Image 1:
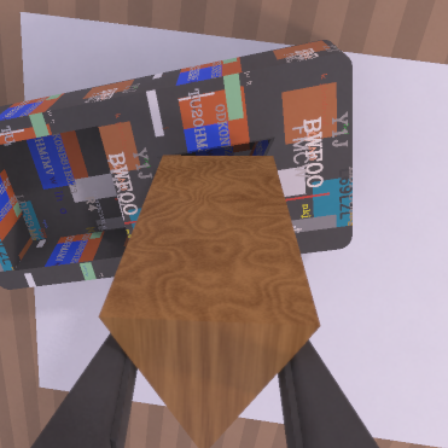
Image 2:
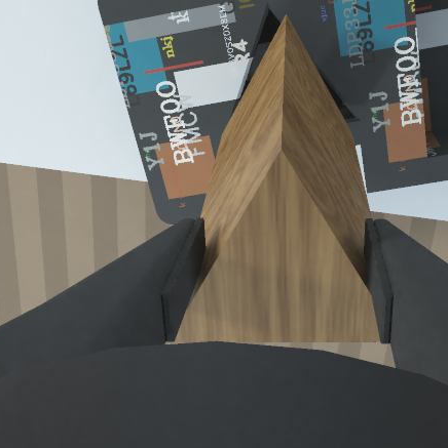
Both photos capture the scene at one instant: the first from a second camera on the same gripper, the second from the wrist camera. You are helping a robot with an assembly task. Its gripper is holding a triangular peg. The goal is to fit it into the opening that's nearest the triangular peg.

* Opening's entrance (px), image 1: (219, 179)
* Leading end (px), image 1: (216, 186)
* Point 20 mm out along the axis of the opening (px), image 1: (219, 199)
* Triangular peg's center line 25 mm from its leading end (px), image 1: (214, 209)
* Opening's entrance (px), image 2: (283, 91)
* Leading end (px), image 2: (286, 96)
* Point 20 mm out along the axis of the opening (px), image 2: (281, 105)
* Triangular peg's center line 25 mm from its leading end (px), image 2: (286, 121)
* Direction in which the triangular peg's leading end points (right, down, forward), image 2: [0.01, -0.53, 0.85]
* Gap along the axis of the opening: 7.1 mm
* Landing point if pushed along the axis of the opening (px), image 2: (287, 91)
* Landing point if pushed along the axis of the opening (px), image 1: (216, 179)

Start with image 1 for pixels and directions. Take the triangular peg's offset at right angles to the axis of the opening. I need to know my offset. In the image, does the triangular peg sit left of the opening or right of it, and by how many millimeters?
Left of it, 1.2 mm

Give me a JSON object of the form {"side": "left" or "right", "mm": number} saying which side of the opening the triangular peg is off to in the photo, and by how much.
{"side": "left", "mm": 1.2}

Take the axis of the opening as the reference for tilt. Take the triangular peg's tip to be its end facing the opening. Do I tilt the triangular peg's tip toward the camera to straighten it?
Yes.

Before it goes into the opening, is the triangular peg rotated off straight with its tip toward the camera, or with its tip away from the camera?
It's rotated with its tip away from the camera.

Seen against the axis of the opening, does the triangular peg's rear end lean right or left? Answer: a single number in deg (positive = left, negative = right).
1

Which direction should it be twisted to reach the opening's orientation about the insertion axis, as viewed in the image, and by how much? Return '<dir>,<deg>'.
counterclockwise,10

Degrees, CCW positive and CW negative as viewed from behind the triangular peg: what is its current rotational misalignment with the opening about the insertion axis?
-10°
